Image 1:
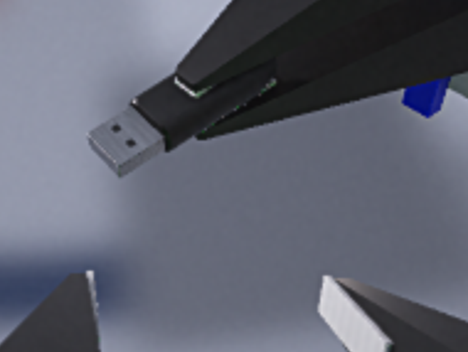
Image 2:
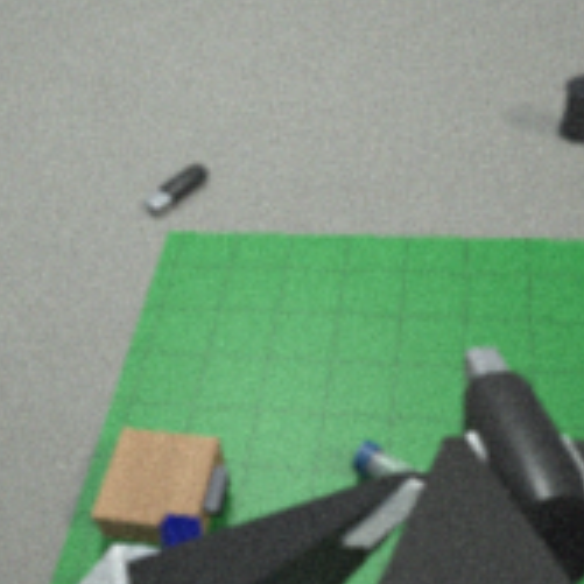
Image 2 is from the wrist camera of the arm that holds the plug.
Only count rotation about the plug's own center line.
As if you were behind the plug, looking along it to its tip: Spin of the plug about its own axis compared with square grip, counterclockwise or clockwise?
counterclockwise
